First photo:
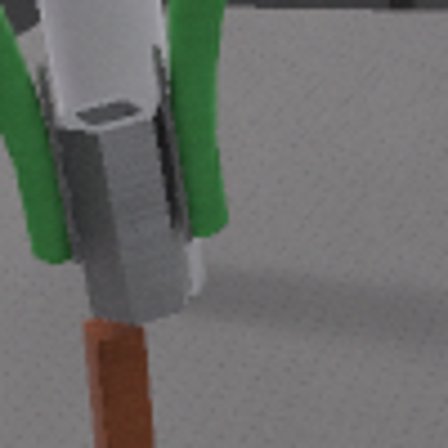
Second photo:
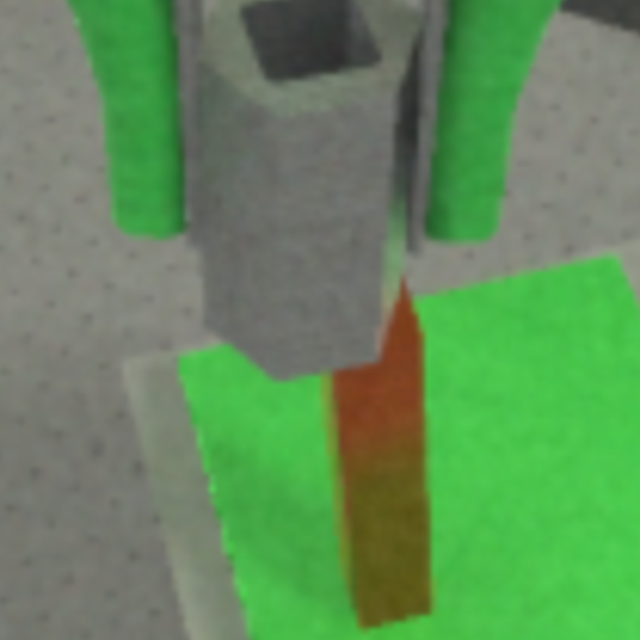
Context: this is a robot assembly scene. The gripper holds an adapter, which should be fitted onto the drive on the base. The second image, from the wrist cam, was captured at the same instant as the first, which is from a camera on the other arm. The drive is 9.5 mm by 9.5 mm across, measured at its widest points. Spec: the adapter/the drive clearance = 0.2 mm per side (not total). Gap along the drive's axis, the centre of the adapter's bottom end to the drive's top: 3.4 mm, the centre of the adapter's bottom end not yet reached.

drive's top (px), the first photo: (113, 326)
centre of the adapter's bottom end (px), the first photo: (143, 302)
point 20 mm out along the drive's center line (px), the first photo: (103, 224)
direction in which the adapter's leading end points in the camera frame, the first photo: [0.16, 0.90, 0.40]
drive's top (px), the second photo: (365, 311)
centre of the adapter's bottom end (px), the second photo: (303, 305)
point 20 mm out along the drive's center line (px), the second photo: (354, 176)
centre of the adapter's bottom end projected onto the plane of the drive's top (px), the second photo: (305, 327)
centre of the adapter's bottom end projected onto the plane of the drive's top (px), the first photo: (144, 319)
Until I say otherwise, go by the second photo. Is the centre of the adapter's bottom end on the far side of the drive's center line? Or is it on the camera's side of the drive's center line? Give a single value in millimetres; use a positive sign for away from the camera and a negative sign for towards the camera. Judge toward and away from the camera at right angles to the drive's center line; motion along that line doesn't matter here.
-1.2
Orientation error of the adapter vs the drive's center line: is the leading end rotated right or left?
left
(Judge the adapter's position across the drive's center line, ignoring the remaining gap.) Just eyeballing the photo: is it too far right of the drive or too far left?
It's too far left.
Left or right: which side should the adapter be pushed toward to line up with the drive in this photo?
right
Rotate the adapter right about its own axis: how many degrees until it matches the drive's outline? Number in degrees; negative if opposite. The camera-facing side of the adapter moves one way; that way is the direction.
-2
